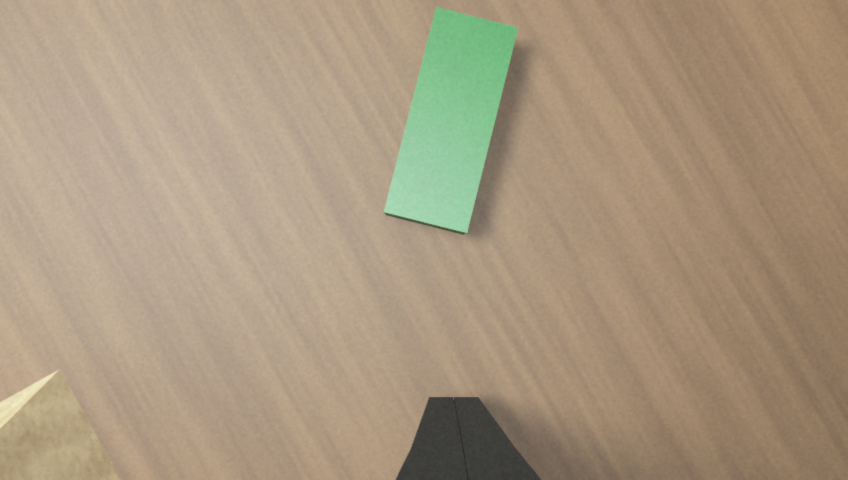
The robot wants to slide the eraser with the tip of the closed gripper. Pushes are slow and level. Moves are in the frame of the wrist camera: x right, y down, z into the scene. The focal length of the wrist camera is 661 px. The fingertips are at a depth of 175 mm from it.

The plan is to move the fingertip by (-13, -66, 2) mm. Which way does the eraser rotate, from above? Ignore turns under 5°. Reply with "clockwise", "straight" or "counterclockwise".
clockwise
